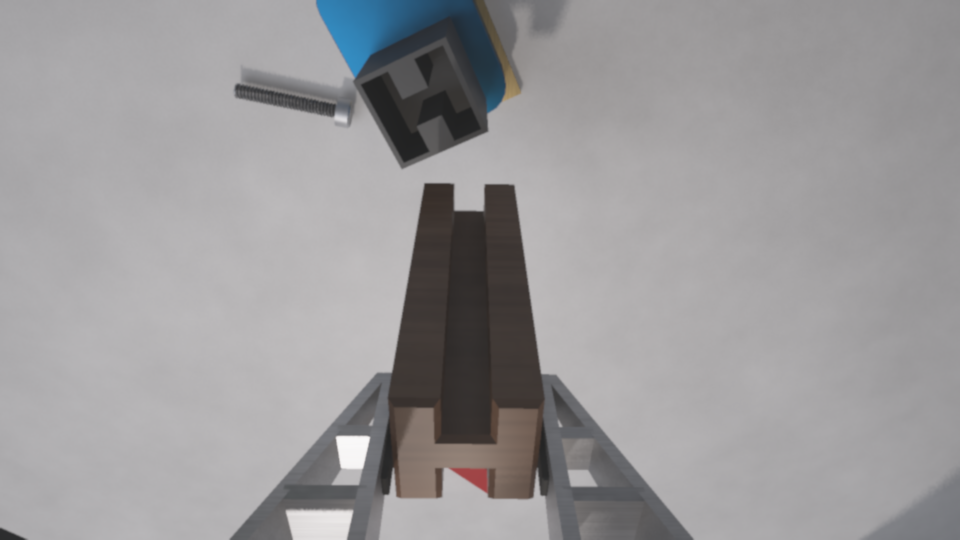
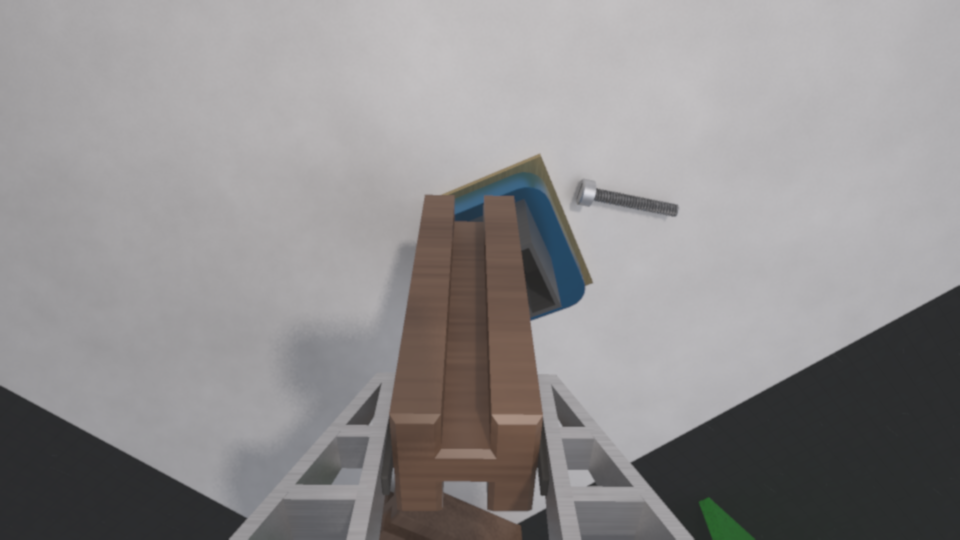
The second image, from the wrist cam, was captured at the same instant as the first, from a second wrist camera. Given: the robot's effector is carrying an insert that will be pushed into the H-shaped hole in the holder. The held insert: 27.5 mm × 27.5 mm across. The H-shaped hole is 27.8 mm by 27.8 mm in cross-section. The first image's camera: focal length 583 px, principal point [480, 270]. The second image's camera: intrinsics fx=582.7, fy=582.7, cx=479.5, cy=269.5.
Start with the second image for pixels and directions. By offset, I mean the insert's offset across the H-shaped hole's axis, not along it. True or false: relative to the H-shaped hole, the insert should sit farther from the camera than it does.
True
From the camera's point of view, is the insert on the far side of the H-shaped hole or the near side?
The near side
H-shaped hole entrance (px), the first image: [422, 107]
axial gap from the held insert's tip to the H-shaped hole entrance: 14.1 mm
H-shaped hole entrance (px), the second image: [508, 290]
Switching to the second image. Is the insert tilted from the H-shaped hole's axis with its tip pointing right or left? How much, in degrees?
0°
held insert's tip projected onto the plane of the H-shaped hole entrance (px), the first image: [469, 202]
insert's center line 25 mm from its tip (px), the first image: [468, 263]
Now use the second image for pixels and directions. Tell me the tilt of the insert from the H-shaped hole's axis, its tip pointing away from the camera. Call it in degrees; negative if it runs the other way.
0
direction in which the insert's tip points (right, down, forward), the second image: [-0.01, -0.54, 0.84]
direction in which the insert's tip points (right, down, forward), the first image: [-0.01, -0.54, 0.84]
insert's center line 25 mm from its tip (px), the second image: [468, 274]
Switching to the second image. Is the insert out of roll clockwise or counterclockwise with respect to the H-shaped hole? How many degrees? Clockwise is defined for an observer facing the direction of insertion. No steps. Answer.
25° clockwise
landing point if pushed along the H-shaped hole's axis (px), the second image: [469, 212]
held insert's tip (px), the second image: [468, 232]
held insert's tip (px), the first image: [468, 221]
